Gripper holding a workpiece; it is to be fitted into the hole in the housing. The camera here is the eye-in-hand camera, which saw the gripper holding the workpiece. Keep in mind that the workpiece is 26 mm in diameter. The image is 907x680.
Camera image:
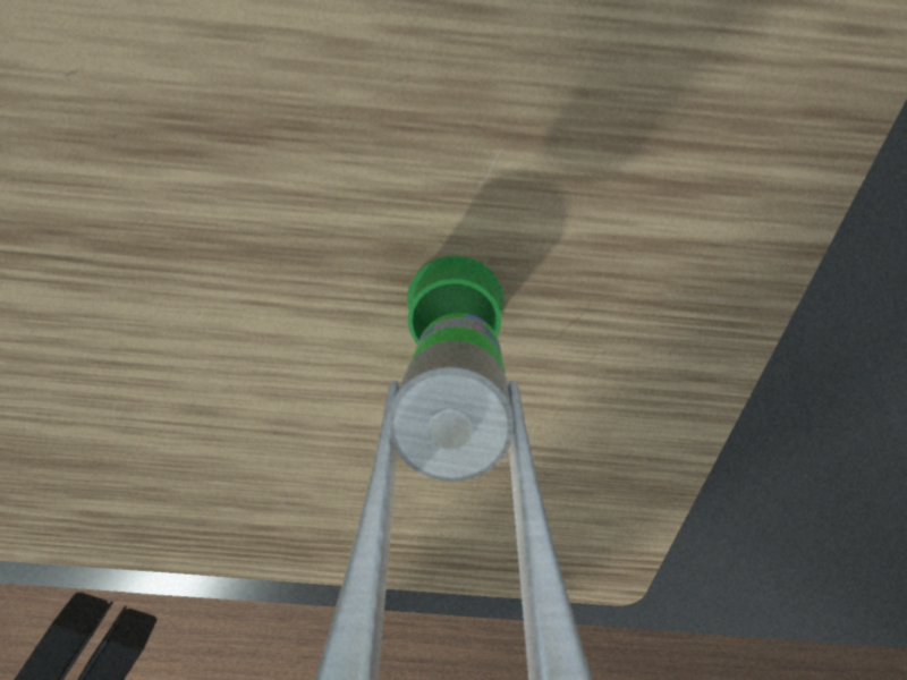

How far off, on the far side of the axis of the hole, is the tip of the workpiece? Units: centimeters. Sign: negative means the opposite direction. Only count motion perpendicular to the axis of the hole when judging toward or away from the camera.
0.40
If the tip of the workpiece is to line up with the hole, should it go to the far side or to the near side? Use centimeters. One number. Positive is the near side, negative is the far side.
0.40
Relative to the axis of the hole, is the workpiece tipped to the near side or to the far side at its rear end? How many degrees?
near side, 14.0 degrees
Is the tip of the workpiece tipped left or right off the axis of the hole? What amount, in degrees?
right, 1.7 degrees
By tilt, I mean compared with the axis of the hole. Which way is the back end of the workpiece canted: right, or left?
It's canted left.
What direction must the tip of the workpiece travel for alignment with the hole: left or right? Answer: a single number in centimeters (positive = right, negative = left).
-0.19
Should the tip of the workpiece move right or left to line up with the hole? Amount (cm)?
left, 0.19 cm
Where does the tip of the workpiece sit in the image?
(459, 353)
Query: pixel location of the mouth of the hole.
(454, 322)
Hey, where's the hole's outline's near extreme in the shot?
(455, 283)
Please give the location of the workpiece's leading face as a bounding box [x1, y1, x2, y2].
[418, 312, 500, 391]
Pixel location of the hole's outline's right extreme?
(496, 324)
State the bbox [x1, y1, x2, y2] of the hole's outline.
[412, 283, 496, 358]
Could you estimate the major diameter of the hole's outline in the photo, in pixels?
84 px
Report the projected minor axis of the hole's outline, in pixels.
74 px
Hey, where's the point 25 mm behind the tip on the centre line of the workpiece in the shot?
(455, 382)
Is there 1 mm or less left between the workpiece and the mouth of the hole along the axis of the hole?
no
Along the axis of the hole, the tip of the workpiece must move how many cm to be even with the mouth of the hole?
1.25 cm
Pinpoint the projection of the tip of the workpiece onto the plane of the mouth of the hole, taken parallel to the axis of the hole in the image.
(459, 333)
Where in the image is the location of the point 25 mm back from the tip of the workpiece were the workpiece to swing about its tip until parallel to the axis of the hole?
(457, 403)
